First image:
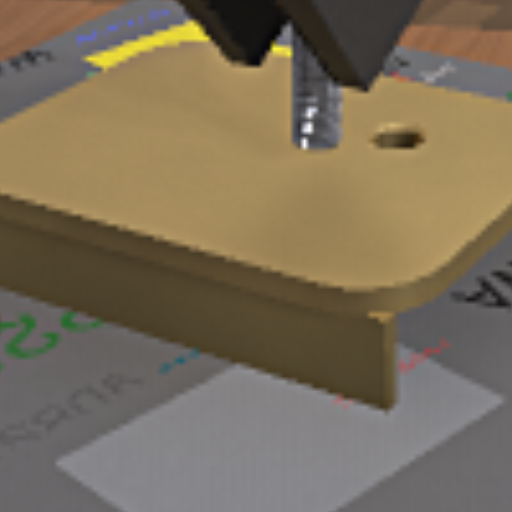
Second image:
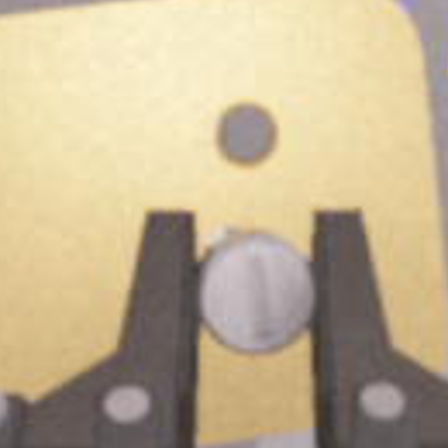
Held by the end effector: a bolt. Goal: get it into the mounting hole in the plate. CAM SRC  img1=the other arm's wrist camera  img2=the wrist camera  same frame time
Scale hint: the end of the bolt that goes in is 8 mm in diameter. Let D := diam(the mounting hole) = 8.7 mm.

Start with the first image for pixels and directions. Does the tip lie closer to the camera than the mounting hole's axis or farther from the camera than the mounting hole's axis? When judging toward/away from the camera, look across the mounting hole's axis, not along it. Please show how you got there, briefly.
Tip at (316, 140), mounting hole at (397, 136)
Gap along the axis ≈ 4.9 mm
Pushed straight in, it lands at (318, 168)
Its miss has a component of 29.5 px closer to the camera
Scale that way ≈ 2.63 px/mm
Offset = 29.5 / 2.63 = 11.2 mm
Answer: Closer
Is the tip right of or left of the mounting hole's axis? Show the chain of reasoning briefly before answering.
Tip at (316, 140), mounting hole at (397, 136)
Gap along the axis ≈ 4.9 mm
Pushed straight in, it lands at (318, 168)
Its miss has a component of 80.3 px left
Scale that way ≈ 6.15 px/mm
Offset = 80.3 / 6.15 = 13.1 mm
Answer: Left
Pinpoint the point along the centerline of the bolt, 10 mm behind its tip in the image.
(317, 83)
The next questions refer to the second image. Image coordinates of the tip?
(229, 252)
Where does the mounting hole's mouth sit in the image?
(245, 134)
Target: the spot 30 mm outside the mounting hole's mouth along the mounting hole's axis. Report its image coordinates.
(258, 151)
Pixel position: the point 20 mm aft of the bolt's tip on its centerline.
(245, 276)
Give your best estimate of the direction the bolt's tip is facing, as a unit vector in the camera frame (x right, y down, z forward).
[-0.17, -0.12, 0.98]
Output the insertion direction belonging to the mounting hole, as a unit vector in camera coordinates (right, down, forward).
[-0.10, -0.12, 0.99]
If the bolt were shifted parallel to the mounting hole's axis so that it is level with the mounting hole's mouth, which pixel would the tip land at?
(228, 246)
